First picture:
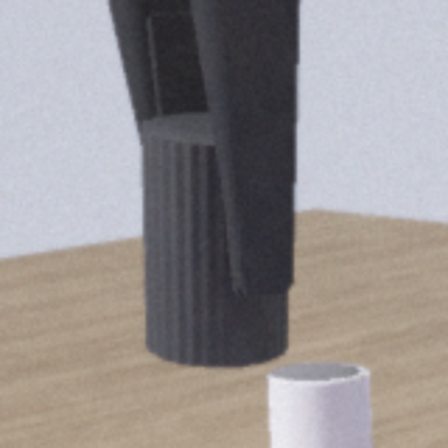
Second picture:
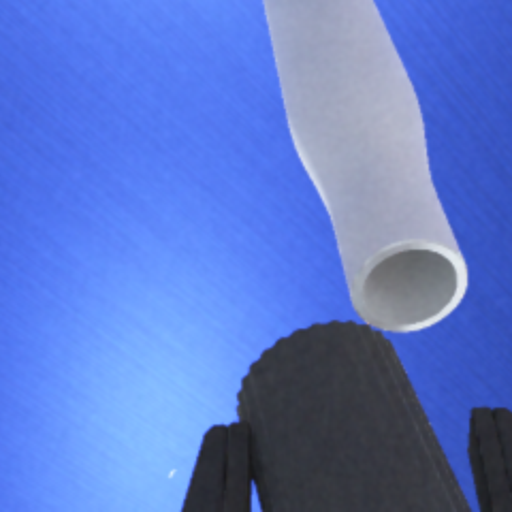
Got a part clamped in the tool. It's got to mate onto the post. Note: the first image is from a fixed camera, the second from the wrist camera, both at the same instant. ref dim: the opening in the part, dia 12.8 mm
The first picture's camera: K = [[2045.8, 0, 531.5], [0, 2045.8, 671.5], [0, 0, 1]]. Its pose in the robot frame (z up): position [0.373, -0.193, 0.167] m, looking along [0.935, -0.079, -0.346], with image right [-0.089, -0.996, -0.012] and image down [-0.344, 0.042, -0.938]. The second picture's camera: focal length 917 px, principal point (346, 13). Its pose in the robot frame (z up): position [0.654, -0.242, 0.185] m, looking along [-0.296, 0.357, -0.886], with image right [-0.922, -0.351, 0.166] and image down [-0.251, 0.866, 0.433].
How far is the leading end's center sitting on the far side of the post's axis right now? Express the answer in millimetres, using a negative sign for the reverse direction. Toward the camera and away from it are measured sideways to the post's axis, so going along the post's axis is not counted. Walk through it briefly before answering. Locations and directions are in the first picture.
The first picture: leading end at (217, 346), post at (318, 372)
The second picture: leading end at (319, 386), post at (410, 288)
Let g be the gap along the axis, d the offset away from the first picture's camera, and s the offset to the right in the first picture
s ≈ -11.8 mm
In the first picture it looks 3.5 mm out along the axis: 0.98 g + 0.2 d = 3.5
In the second picture it looks -11.7 mm across the axis (right is positive): -0.83 d + 0.56 s = -11.7
Solving: g = 2.3 mm, d = 6.1 mm
Answer: 6.1

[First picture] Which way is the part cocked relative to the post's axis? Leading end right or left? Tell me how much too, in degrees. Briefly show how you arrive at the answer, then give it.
Leading end at (217, 346)
20 mm back along its center line: (215, 180)
If it were straight, that would be at (206, 176)
The difference has a component of 10.1 px right
At about 8.66 px/mm, that's 10.1 / 8.66 = 1.2 mm
Its back end leans asin(1.2 / 20) = 3° that way, so its leading end points left
Answer: left, 3 degrees

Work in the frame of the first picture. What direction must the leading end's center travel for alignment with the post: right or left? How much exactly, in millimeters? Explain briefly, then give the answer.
Leading end at (217, 346), post at (318, 372)
Gap along the axis ≈ 2.4 mm
Pushed straight on, it lands at (218, 365)
Its miss has a component of 99.4 px left
Scale that way ≈ 8.4 px/mm
Offset = 99.4 / 8.4 = 11.8 mm
Answer: right, 11.8 mm

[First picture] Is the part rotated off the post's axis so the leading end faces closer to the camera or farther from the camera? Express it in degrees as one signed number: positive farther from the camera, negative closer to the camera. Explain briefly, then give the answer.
If it were straight, the part would be seen about 79° from end-on
It's seen about 72° from end-on
Its back end leans 79 - 72 = 7° closer to the camera, so its leading end points farther from the camera
Answer: 7
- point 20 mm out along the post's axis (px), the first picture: (310, 200)
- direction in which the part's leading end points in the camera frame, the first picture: [-0.06, 0.89, 0.45]
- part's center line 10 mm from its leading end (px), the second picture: (349, 470)
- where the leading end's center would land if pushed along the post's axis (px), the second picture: (315, 368)

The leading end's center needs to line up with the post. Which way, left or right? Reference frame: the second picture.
right

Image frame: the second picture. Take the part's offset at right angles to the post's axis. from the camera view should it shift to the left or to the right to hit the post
to the right

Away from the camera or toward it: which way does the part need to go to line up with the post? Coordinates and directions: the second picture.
toward
